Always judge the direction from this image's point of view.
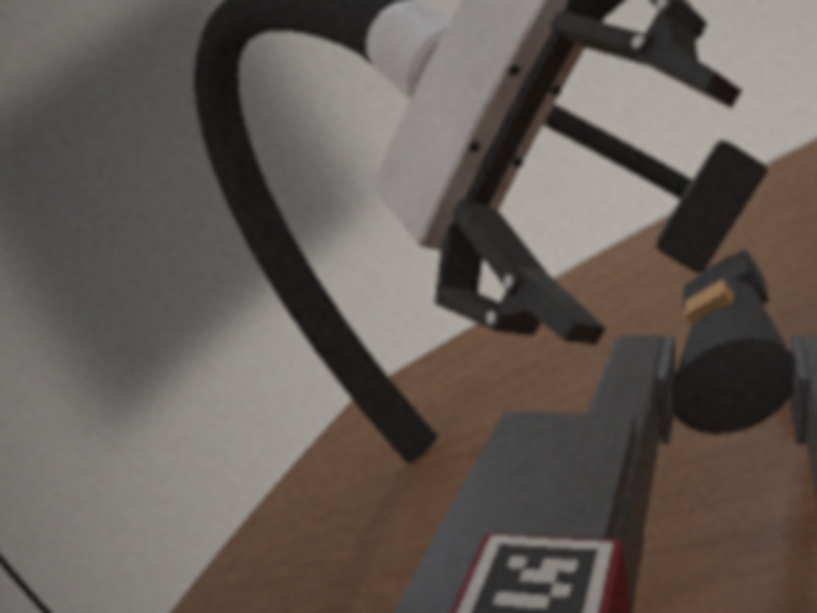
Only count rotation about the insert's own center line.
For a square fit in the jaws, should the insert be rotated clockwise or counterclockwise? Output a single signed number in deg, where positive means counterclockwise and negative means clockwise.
-32

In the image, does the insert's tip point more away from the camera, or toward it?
away

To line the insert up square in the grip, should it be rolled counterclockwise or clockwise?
clockwise
